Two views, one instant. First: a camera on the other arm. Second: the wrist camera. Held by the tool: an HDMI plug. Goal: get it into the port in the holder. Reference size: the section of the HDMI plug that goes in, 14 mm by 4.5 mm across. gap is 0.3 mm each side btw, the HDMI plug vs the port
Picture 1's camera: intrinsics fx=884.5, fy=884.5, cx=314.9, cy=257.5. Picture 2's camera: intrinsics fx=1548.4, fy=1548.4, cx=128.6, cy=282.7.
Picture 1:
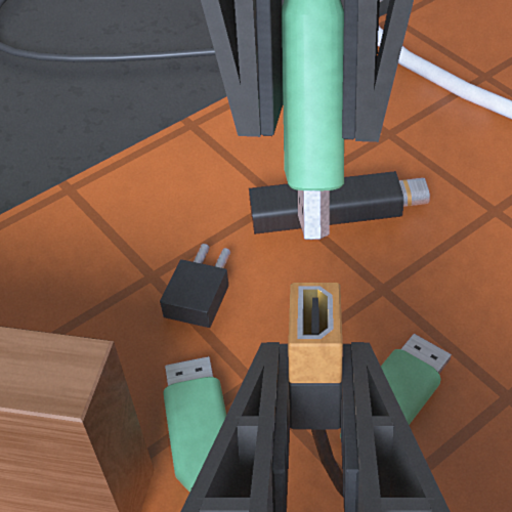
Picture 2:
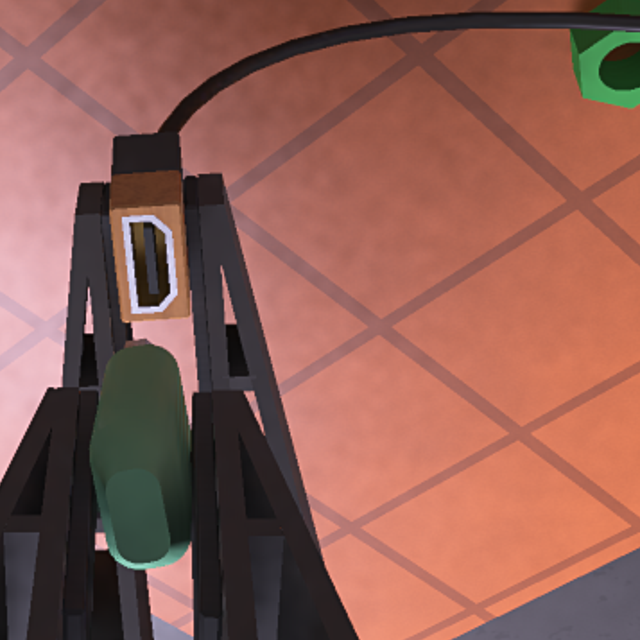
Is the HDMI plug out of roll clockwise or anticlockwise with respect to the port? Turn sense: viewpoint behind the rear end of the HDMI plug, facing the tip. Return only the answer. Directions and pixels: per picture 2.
anticlockwise

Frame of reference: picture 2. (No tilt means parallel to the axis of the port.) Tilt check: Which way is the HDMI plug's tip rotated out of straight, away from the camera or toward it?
The tip is rotated 17° away from the camera.

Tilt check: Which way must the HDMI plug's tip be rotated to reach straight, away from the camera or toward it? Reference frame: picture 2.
The tip must be rotated 17° toward the camera.

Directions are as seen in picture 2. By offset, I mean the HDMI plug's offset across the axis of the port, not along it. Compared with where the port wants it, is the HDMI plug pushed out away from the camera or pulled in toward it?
Pushed out

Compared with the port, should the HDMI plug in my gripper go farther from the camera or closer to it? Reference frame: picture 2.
It should go closer to the camera.

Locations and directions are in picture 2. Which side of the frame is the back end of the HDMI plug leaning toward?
Left

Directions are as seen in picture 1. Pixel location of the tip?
x=313, y=227

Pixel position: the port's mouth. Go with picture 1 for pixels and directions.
x=315, y=311

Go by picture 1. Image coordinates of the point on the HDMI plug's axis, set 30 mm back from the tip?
x=312, y=57

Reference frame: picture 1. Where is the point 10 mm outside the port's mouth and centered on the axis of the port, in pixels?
x=315, y=271

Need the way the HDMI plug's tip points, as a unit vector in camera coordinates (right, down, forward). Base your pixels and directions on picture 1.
[0.01, 0.94, 0.33]

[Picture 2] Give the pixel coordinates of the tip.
x=151, y=387

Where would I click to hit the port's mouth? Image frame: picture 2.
x=150, y=264

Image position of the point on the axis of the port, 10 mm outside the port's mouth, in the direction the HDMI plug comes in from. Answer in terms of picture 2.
x=150, y=300

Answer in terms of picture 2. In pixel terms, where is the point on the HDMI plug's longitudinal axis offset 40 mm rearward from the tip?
x=139, y=503

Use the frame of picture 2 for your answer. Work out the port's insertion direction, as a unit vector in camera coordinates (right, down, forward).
[0.01, -0.52, 0.85]

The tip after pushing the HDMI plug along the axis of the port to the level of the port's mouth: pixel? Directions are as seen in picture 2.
x=151, y=294

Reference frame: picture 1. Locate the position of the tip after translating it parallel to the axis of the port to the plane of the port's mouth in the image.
x=313, y=328
